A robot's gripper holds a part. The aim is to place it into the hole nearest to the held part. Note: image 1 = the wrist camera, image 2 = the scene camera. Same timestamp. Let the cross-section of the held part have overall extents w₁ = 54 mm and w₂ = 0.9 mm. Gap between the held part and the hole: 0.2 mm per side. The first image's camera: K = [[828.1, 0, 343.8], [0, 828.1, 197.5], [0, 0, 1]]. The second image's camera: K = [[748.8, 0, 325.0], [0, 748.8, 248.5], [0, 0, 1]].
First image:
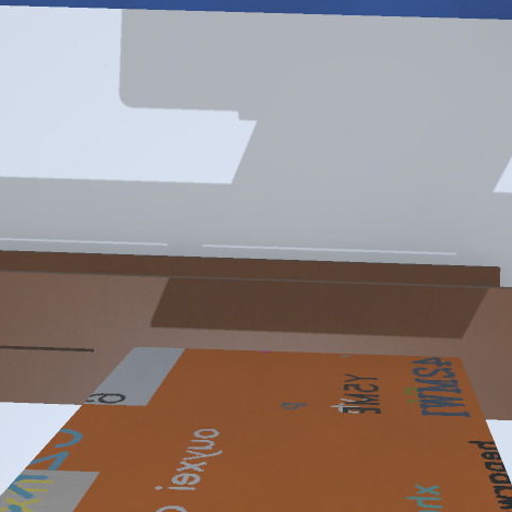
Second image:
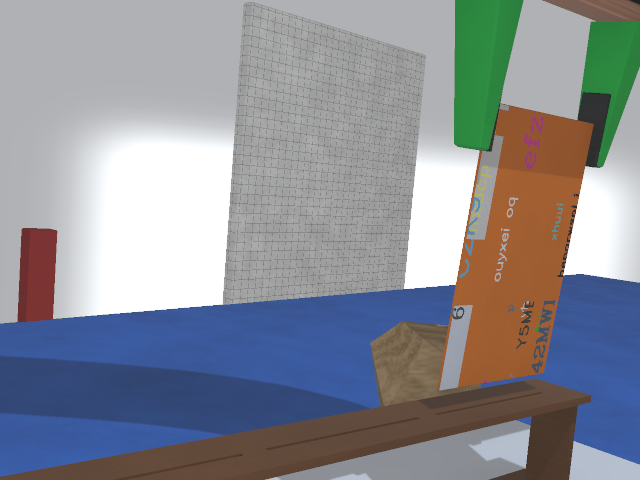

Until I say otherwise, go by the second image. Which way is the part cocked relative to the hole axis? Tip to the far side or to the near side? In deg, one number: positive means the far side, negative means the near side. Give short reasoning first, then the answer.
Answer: If it were straight, the part would be seen about 76° from end-on
It's seen about 73° from end-on
Its tail end leans 76 - 73 = 3° to the near side, so its tip points to the far side
So: 3
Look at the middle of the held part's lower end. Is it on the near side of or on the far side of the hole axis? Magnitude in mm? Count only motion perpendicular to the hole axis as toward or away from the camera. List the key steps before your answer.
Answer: The second image: tip at (494, 381), hole at (492, 402)
The first image: tip at (297, 354), hole at (290, 355)
Let g be the gap along the axis, d the offset away from the second image's camera, and s the offset to the right in the second image
s ≈ -0.3 mm
In the second image it looks 6.8 mm out along the axis: 0.96 g + 0.27 d = 6.8
In the first image it looks -0.5 mm out along the axis: 0.23 g - 0.8 d + 0.55 s = -0.5
Solving: g = 6.4 mm, d = 2.3 mm
So: far side, 2.3 mm
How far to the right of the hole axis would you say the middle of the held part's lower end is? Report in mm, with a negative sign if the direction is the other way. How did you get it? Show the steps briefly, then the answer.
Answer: Tip at (494, 381), hole at (492, 402)
Gap along the axis ≈ 6.4 mm
Pushed straight in, it lands at (491, 400)
Its miss has a component of 1.0 px left
Scale that way ≈ 3.2 px/mm
Offset = 1.0 / 3.2 = 0.3 mm
So: -0.3
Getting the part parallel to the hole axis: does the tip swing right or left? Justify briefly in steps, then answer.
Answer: Tip at (494, 381)
50 mm back along its center line: (523, 229)
If it were straight, that would be at (510, 227)
The difference has a component of 12.7 px right
At about 3.28 px/mm, that's 12.7 / 3.28 = 3.9 mm
Its tail end leans asin(3.9 / 50) = 4° that way, so its tip points left
So: right
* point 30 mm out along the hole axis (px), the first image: (272, 401)
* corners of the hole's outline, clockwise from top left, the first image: (140, 346), (441, 356), (440, 364), (140, 353)
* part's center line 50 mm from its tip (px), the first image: (264, 497)
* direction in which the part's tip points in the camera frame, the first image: [0.01, -0.12, 0.99]
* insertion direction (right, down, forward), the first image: [0.02, -0.02, 1.00]
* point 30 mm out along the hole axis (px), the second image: (502, 310)
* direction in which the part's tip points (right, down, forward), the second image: [-0.15, 0.98, 0.16]
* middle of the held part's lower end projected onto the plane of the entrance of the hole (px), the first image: (299, 346)
